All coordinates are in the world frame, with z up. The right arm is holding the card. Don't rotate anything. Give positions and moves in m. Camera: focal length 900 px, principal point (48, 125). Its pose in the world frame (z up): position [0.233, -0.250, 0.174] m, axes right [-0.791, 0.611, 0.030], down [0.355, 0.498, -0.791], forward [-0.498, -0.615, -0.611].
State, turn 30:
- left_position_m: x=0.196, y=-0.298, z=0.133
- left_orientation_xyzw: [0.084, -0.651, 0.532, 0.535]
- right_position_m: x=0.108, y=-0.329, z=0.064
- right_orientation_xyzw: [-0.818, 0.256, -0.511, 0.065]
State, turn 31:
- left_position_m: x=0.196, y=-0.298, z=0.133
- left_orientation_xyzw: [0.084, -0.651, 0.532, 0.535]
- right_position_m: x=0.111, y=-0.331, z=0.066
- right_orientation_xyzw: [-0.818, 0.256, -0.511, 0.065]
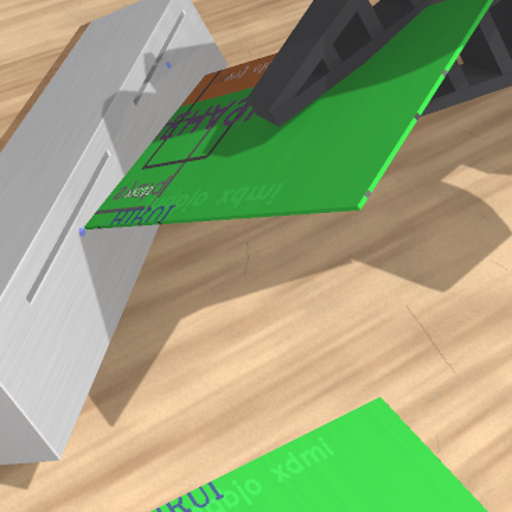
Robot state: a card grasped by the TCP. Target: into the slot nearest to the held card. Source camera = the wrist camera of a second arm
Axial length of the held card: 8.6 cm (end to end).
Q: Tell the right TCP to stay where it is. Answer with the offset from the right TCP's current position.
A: x=0.000, y=0.000, z=0.000
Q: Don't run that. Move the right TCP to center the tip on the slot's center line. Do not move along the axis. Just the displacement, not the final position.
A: x=0.020, y=0.012, z=0.000
